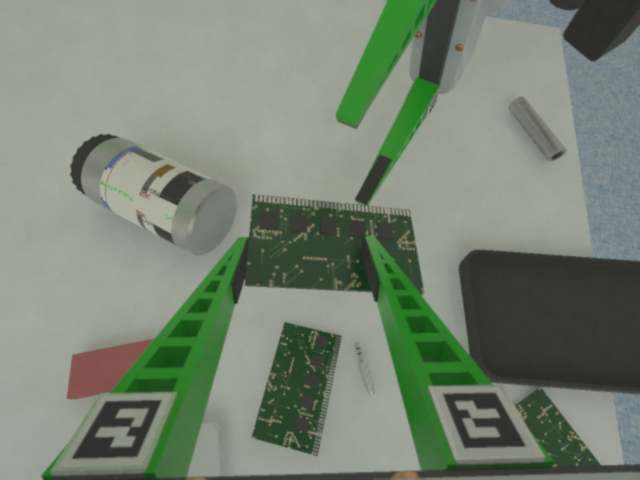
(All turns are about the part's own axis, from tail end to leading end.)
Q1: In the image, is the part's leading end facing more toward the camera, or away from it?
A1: away

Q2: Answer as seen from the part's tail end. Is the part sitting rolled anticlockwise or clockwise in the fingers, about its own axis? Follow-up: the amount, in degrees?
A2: 10° clockwise
